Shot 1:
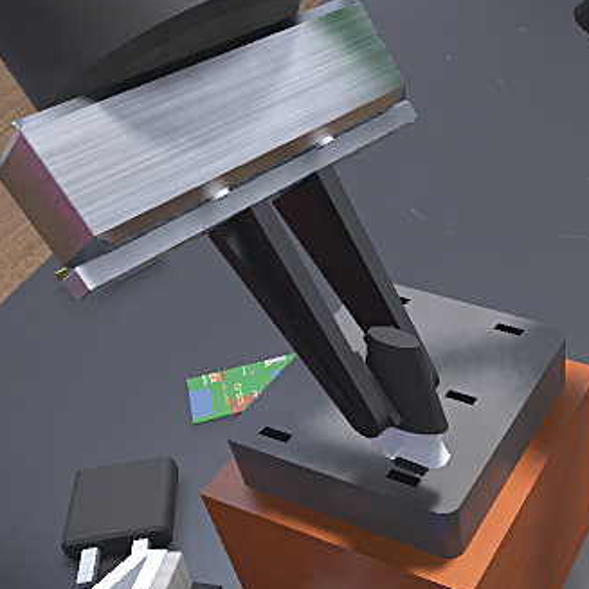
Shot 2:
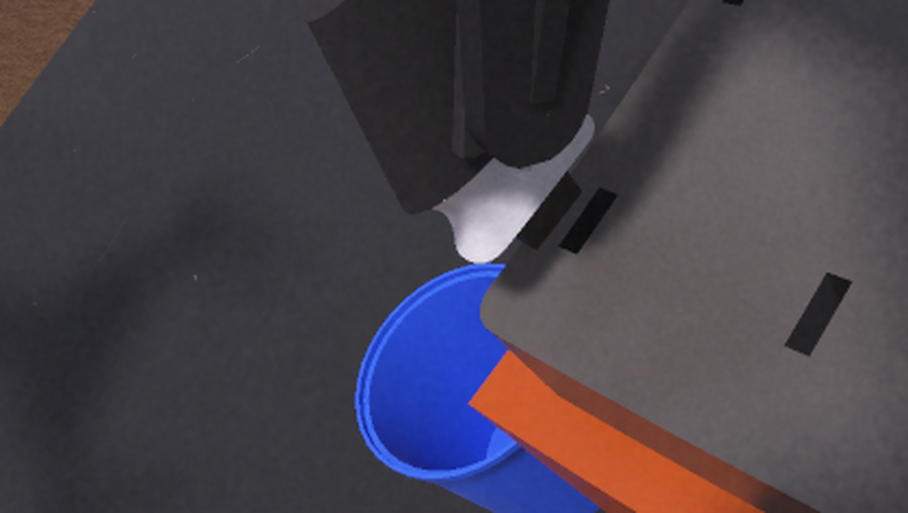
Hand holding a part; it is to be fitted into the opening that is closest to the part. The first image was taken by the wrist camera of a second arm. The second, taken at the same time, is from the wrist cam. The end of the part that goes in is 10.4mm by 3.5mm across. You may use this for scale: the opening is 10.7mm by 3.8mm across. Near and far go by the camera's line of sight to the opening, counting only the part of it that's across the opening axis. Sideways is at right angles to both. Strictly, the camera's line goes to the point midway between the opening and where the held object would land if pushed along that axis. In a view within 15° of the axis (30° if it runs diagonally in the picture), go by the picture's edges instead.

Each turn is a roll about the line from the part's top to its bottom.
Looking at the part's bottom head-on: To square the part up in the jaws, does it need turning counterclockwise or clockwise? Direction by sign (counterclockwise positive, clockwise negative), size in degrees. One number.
9.2
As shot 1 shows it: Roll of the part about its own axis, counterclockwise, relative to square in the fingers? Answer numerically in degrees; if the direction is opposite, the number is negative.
9.2
